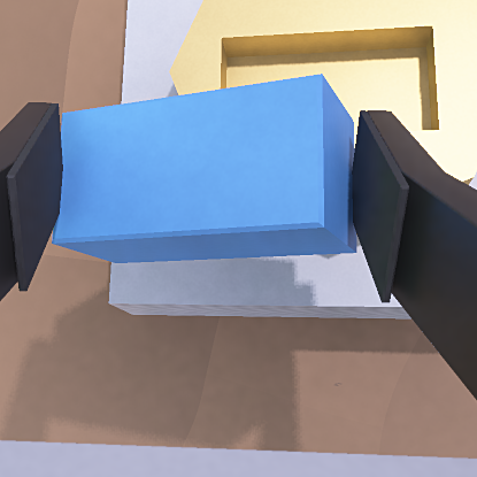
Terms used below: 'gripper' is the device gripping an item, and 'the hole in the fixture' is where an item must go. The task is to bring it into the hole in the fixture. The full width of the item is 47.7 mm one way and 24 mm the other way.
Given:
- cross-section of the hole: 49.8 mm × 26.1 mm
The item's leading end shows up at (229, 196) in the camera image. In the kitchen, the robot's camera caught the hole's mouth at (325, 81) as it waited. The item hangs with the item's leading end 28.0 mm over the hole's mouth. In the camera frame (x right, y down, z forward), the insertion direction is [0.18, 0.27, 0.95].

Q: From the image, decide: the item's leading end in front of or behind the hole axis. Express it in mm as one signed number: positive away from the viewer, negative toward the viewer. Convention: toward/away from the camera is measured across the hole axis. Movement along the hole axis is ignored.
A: -33
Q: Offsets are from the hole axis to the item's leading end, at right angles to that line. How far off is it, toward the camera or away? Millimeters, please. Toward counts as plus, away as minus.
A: +33 mm
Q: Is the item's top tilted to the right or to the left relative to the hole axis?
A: Left
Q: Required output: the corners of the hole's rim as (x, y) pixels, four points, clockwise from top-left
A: (221, 37), (432, 25), (439, 130), (219, 136)
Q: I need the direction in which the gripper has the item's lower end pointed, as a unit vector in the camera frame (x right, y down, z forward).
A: [0.43, 0.23, 0.87]
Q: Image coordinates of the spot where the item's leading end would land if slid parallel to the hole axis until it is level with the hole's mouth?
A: (244, 230)
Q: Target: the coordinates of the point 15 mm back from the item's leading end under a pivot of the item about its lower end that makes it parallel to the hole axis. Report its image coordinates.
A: (219, 172)
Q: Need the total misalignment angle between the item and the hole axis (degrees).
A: 15
